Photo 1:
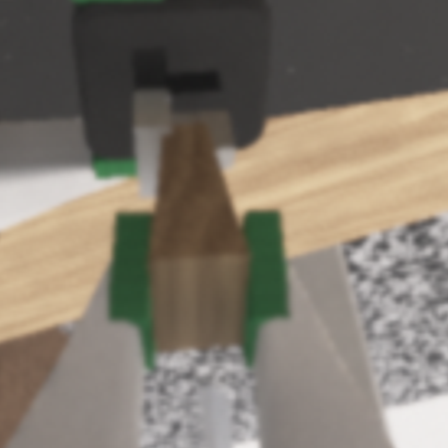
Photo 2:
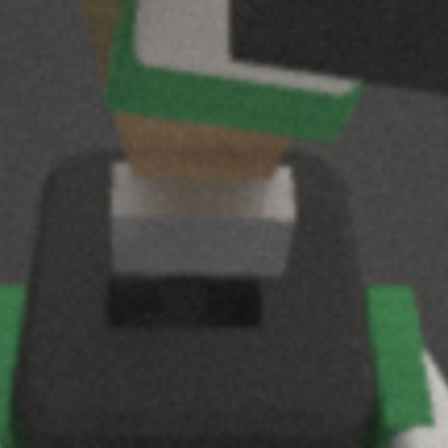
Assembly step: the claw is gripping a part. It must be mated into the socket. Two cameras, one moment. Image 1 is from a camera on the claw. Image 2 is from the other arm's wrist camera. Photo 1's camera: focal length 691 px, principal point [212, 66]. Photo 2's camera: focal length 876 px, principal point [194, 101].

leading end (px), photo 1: [182, 122]
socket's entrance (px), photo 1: [178, 83]
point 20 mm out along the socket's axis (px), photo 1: [186, 146]
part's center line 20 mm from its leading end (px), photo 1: [189, 197]
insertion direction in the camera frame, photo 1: [-0.12, -0.57, 0.82]
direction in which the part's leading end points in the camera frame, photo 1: [-0.10, -0.59, 0.80]
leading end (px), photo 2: [198, 208]
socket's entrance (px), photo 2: [184, 260]
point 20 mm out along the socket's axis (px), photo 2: [182, 155]
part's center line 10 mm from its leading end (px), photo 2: [202, 152]
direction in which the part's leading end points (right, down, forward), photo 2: [-0.03, 0.68, 0.73]
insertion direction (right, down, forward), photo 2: [0.00, 0.69, 0.72]
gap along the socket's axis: 0.011 m
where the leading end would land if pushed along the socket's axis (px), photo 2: [198, 261]
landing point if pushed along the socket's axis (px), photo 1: [178, 90]
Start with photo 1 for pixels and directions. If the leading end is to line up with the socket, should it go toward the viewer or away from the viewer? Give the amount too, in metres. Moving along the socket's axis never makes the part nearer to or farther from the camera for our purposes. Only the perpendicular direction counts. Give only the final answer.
0.002 m toward
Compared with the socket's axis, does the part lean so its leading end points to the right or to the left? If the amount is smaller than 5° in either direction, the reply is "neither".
neither
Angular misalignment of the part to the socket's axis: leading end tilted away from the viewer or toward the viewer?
toward
